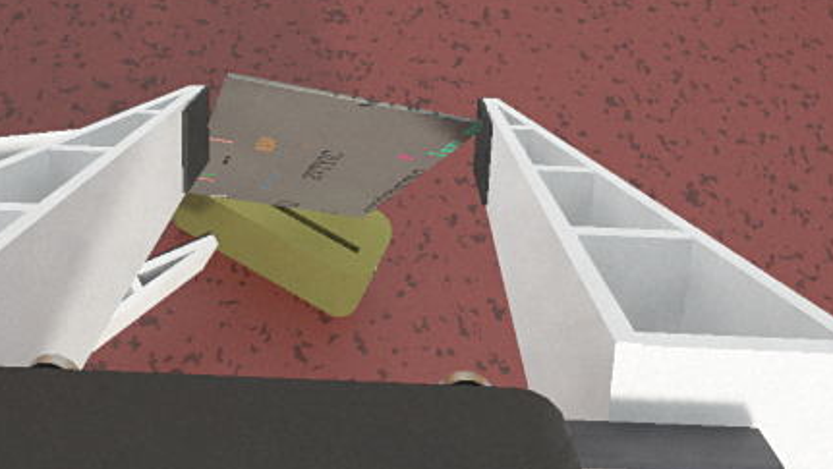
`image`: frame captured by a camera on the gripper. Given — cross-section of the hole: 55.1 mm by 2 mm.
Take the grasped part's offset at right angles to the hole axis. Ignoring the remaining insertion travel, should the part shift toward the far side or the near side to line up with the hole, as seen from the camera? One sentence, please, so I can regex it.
It should shift toward the far side.

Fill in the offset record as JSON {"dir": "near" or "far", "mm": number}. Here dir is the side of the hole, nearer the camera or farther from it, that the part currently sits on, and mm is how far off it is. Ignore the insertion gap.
{"dir": "near", "mm": 2.0}

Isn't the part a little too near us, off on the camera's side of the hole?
Yes

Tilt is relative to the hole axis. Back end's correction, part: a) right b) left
b

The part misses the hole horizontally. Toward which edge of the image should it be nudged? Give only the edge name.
right

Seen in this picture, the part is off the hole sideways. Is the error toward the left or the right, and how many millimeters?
Toward the left, 1.1 mm

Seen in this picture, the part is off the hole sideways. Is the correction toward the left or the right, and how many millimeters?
Toward the right, 1.1 mm

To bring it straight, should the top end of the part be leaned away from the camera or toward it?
Lean it 5 degrees away from the camera.

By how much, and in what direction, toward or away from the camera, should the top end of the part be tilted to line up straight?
5° away from the camera

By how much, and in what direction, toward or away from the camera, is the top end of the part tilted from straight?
5° toward the camera

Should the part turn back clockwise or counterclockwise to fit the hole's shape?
clockwise
